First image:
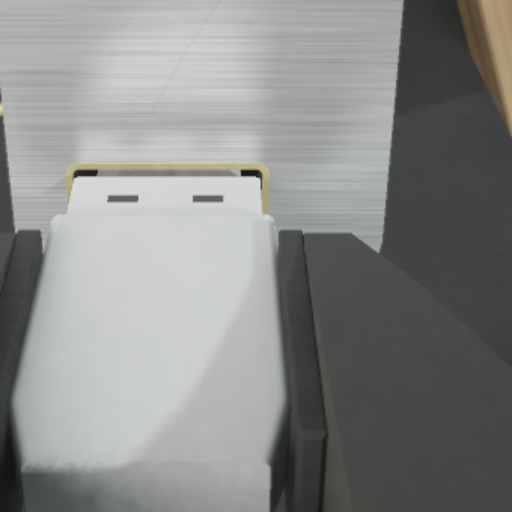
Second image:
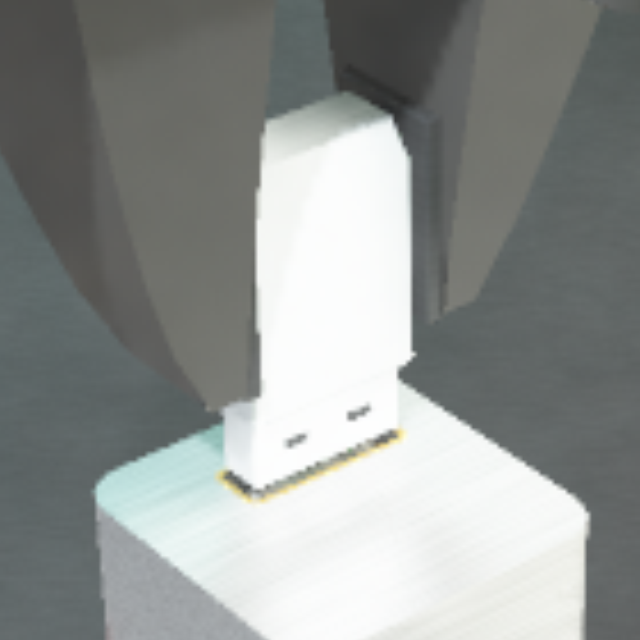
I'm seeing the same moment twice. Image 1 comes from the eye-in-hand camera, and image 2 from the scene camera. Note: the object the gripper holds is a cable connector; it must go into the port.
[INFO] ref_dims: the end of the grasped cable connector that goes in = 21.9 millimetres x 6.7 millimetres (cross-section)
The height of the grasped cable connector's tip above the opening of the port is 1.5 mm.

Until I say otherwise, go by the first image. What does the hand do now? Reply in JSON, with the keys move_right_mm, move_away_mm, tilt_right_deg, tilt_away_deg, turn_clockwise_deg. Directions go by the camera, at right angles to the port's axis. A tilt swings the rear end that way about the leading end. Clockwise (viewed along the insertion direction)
{"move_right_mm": 0.0, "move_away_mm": 0.3, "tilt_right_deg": 0, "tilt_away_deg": 0, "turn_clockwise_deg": 0}
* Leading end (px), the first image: [167, 199]
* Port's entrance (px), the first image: [168, 194]
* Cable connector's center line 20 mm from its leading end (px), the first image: [159, 312]
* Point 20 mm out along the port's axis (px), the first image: [160, 304]
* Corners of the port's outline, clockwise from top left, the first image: [72, 168], [262, 168], [261, 219], [76, 219]
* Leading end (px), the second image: [312, 446]
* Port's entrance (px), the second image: [311, 455]
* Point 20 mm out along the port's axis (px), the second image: [306, 315]
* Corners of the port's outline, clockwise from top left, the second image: [219, 475], [366, 410], [402, 435], [255, 502]
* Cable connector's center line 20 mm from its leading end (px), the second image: [307, 305]
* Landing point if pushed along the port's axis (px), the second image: [313, 456]
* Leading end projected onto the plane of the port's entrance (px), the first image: [168, 192]
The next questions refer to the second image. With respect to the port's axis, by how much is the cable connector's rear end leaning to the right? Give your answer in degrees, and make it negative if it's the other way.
-0.1
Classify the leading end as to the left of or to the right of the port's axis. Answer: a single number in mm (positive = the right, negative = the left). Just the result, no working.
0.2
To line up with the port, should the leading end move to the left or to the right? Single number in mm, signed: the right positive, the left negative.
-0.2
